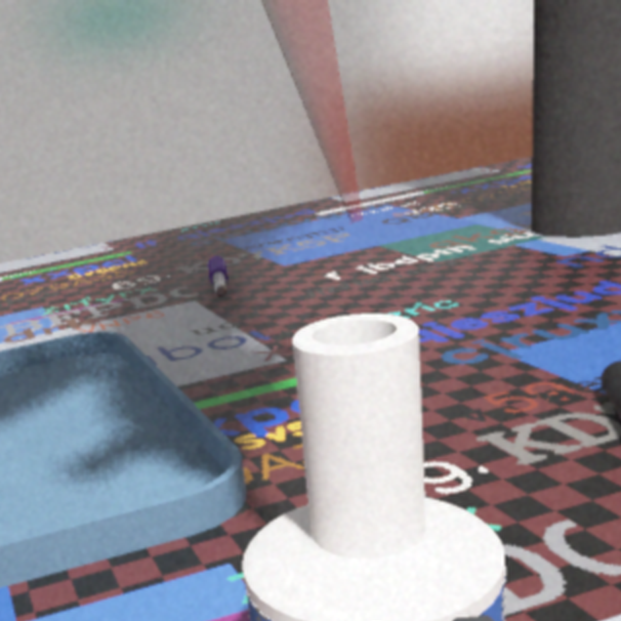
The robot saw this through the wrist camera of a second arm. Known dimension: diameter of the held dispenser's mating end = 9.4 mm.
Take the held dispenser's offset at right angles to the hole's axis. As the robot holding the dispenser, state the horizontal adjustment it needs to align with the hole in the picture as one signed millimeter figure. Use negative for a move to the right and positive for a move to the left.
+2 mm
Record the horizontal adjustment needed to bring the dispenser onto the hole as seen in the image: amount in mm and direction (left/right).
2 mm left
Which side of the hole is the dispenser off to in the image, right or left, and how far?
Right, 2 mm
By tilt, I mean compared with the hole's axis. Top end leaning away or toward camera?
away
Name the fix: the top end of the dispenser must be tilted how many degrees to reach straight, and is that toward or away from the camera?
12 degrees toward the camera
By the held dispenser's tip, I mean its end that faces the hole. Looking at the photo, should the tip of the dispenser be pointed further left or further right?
It should be pointed further left.
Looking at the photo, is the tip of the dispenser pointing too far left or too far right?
It's pointing too far right.
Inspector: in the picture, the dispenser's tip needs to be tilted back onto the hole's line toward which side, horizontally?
Left
